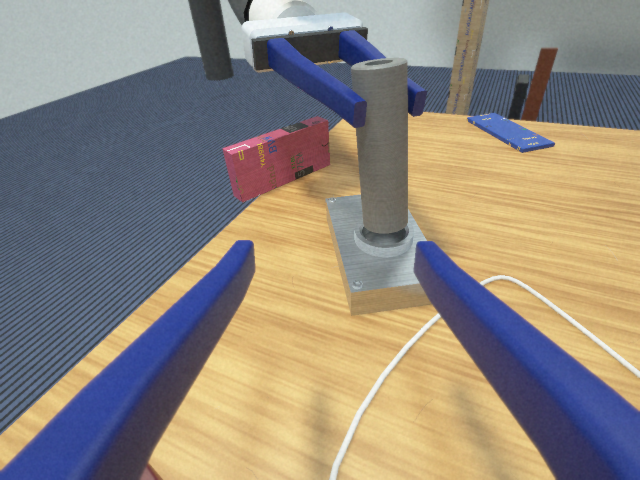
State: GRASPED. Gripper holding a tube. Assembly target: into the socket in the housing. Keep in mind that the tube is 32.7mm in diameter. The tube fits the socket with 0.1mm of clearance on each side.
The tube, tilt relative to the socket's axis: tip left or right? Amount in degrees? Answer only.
right, 5 deg

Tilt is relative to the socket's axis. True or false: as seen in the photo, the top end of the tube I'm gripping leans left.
True

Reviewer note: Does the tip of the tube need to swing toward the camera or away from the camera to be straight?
The tip needs to swing 5° away from the camera.
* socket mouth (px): x=383, y=229
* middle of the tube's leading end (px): x=385, y=221
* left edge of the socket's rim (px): x=362, y=228
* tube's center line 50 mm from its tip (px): x=382, y=157
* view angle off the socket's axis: 54 deg
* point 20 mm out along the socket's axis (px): x=385, y=207
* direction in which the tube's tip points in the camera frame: [0.13, 0.84, 0.53]
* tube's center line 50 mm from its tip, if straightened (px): x=389, y=159
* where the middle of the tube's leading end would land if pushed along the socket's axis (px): x=384, y=230
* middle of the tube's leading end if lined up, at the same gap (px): x=384, y=220
